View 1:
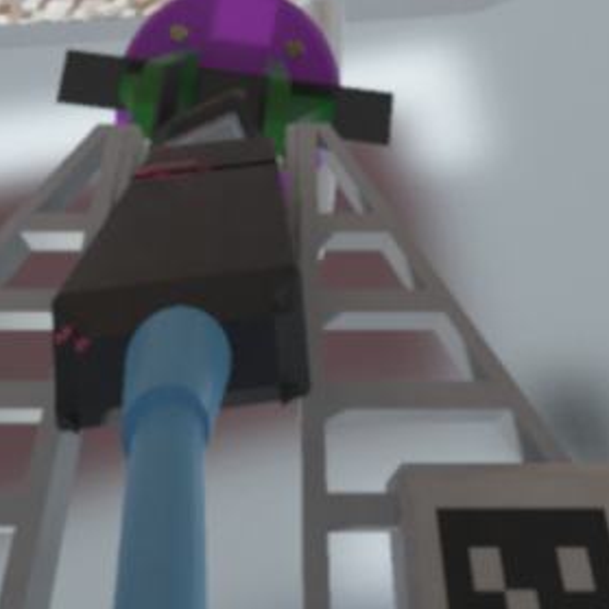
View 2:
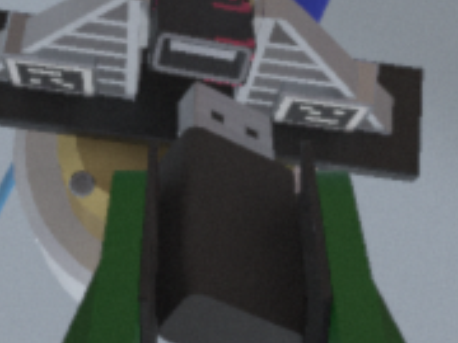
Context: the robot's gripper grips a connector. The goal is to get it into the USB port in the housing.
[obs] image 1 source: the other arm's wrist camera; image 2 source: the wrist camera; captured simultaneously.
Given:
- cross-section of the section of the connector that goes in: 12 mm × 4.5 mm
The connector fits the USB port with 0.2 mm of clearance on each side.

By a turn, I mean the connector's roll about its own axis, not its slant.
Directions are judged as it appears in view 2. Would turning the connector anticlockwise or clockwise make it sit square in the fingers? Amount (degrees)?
31.1 degrees anticlockwise
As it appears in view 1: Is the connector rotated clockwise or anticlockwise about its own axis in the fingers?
Anticlockwise
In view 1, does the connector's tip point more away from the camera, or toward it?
Toward
